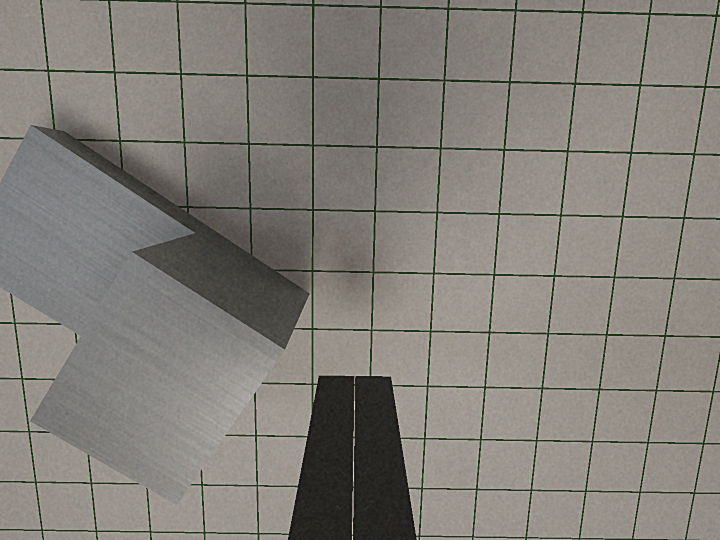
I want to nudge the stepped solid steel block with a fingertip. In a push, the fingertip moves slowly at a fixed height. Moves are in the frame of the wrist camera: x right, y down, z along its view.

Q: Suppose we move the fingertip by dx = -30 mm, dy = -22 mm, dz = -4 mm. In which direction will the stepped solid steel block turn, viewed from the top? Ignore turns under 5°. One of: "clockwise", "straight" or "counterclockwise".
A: counterclockwise

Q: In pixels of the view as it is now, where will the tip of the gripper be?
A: (254, 320)

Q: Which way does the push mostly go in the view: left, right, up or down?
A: left

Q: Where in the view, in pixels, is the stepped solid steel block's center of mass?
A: (164, 314)

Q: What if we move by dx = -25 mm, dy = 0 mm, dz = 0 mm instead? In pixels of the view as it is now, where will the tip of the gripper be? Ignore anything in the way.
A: (274, 391)

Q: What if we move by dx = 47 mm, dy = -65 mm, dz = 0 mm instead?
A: (504, 183)
